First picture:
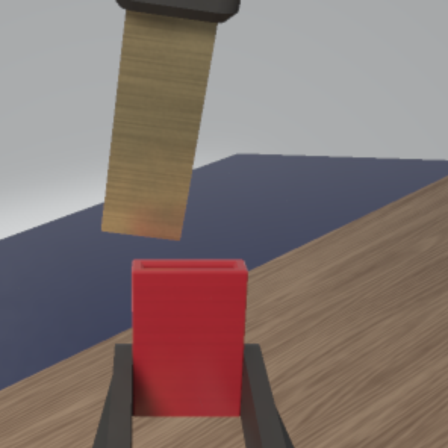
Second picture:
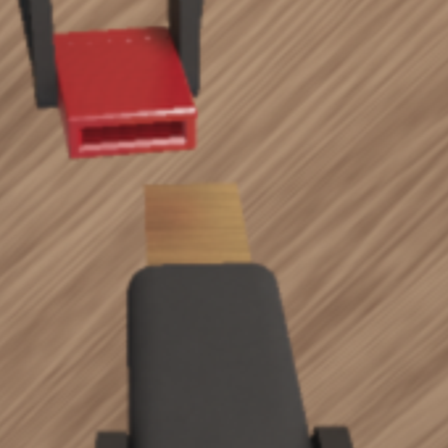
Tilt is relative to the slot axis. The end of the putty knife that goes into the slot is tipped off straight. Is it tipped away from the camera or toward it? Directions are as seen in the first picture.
away

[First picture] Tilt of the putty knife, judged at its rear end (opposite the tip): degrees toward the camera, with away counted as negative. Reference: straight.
10°

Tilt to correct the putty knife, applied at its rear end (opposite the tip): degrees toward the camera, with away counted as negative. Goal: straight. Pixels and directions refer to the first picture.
-10°

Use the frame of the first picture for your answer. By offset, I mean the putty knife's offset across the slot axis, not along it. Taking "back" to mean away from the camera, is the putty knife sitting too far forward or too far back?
too far back

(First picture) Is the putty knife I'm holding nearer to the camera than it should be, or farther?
It's farther than it should be.

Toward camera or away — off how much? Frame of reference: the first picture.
9 mm away from the camera.

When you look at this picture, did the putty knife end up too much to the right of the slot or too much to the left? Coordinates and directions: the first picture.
left

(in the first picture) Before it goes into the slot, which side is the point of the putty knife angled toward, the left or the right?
It's angled toward the left.

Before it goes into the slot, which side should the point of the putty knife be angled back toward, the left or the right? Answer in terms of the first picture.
It should be angled back toward the right.
